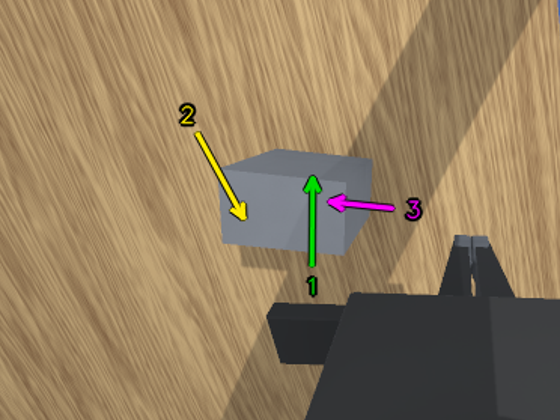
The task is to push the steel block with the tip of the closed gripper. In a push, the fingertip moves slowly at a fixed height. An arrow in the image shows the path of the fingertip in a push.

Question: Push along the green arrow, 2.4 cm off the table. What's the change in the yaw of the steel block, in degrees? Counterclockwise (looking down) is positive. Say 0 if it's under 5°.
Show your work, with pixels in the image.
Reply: The push goes from (312, 264) to (312, 178).
In the image, it goes mostly up.
The center of mass is at (306, 196). Projected to the push's height, it's at (312, 191).
The push's line passes through the center of mass.
Pushing up, through the center of mass, slides it with almost no turn.
Answer: 0
